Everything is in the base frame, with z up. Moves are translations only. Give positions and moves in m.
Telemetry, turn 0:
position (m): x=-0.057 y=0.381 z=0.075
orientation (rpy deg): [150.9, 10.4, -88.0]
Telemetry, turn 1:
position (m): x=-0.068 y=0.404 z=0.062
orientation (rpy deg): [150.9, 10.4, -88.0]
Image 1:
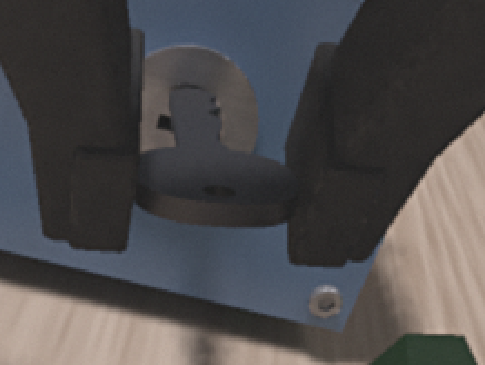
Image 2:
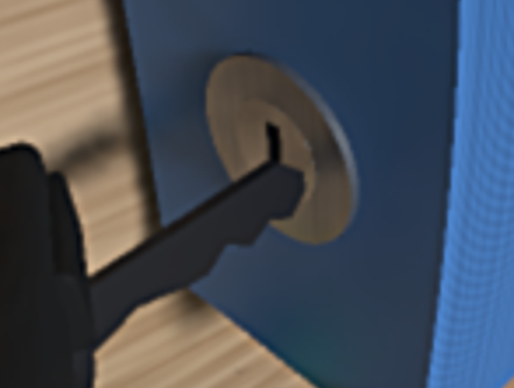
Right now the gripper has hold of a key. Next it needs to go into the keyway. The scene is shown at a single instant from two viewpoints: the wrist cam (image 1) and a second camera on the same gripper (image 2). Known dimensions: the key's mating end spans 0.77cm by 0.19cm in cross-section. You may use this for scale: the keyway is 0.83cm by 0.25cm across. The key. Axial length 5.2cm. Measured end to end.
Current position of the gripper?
x=-0.068 y=0.404 z=0.062

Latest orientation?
[150.9, 10.4, -88.0]
